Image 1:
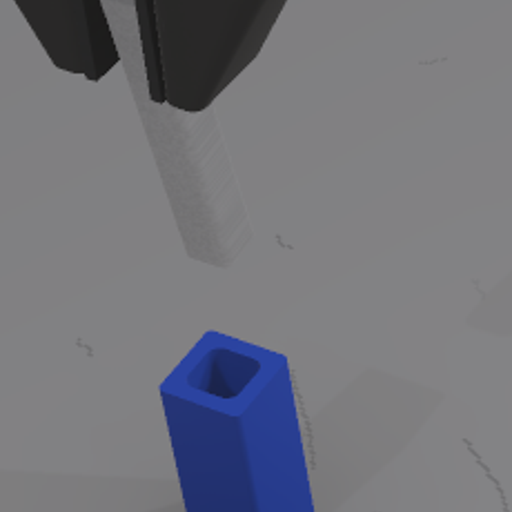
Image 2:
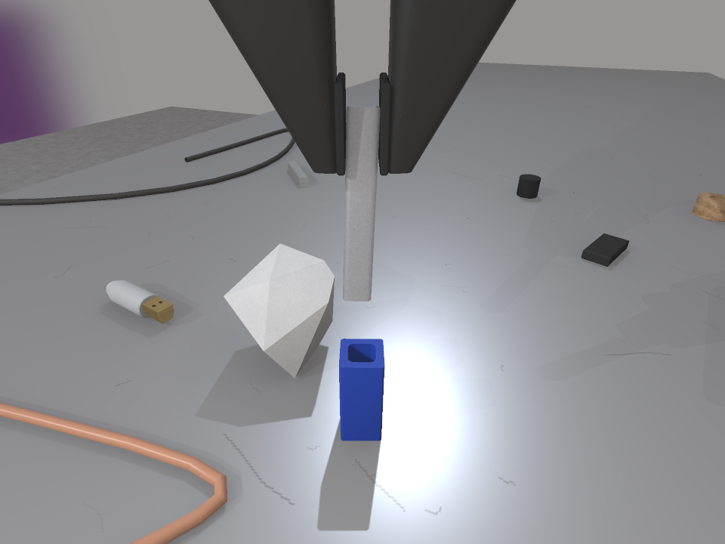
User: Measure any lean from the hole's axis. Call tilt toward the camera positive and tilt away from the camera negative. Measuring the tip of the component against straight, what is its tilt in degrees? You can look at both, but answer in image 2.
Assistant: +6.2°

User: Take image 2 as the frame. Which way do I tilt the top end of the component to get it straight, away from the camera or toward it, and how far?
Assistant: Toward the camera, 6.2 degrees

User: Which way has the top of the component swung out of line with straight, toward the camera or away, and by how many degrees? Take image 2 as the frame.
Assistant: Away from the camera, 6.2°

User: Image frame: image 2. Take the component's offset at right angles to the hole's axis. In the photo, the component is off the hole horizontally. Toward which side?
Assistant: The left side

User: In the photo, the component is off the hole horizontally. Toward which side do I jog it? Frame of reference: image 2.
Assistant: The right side

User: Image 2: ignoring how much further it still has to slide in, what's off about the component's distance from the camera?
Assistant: it's too close

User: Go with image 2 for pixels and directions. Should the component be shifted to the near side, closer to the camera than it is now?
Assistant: No

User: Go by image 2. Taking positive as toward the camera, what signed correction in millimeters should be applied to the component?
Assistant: -3 mm

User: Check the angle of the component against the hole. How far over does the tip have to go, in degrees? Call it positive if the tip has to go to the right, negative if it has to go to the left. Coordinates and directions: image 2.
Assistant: +1.6°

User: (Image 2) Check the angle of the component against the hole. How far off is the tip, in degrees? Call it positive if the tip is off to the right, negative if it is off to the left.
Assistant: -1.6°
